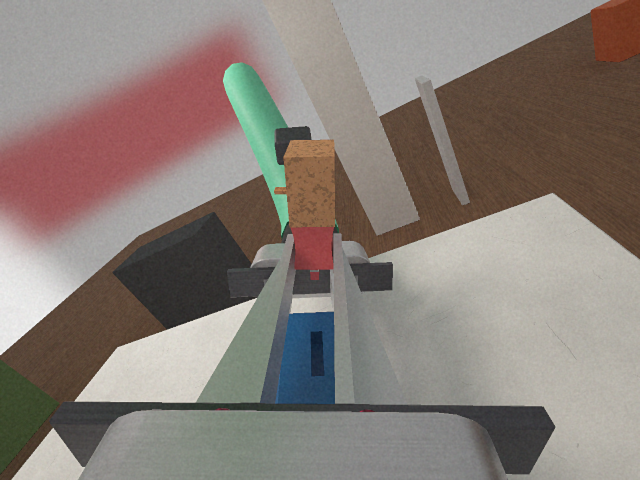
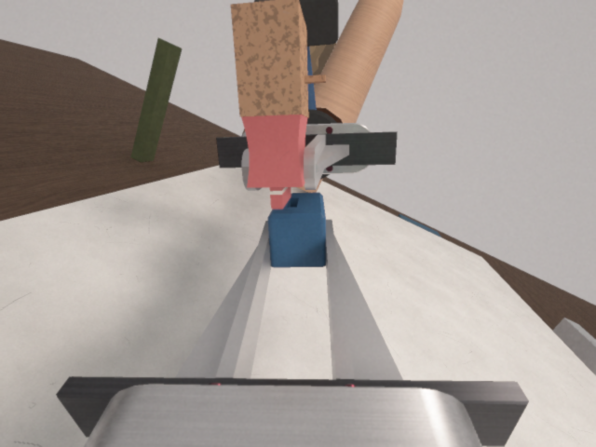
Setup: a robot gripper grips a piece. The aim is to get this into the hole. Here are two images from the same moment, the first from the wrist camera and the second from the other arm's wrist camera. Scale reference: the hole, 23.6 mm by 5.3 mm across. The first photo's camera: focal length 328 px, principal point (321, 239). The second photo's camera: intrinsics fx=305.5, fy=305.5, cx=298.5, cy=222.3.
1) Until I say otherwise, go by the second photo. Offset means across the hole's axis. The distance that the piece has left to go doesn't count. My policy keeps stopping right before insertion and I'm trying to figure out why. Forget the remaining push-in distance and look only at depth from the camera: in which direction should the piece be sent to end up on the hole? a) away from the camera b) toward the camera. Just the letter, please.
a

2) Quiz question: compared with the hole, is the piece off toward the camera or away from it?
Toward it

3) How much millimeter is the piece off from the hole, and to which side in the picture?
5.2 mm to the left

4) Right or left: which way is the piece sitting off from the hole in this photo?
left
